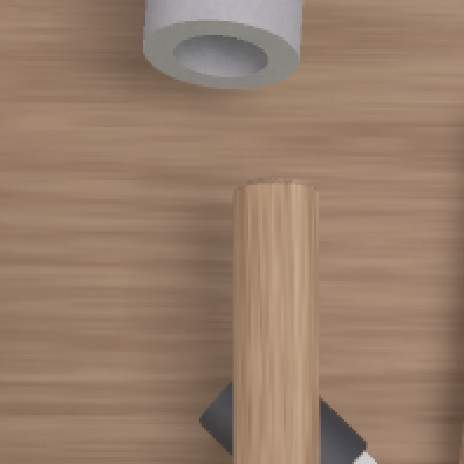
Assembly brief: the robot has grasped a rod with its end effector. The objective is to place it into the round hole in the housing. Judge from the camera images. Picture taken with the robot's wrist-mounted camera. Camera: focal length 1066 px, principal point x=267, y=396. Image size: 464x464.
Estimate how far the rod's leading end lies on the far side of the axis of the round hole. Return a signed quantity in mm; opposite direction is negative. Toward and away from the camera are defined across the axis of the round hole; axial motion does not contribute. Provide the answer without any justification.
1
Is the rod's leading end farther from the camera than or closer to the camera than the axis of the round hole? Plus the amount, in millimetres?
1 mm farther
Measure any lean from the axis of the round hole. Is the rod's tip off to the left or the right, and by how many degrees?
The left, 4°
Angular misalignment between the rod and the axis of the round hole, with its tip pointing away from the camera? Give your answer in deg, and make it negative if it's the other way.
-3
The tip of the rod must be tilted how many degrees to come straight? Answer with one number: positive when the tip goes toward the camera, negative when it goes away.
-3°
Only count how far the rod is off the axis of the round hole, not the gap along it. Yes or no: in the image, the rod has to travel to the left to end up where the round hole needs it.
Yes
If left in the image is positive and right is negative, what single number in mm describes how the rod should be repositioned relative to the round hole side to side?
+8 mm
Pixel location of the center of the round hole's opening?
x=221, y=57
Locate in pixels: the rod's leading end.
x=275, y=187
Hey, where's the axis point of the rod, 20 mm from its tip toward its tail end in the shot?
x=276, y=341
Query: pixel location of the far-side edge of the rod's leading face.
x=274, y=195
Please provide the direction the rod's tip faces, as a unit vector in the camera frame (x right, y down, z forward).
[0.00, -1.00, 0.07]
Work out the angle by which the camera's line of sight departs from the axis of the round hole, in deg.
66
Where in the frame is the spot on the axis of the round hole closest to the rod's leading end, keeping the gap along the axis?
x=212, y=180
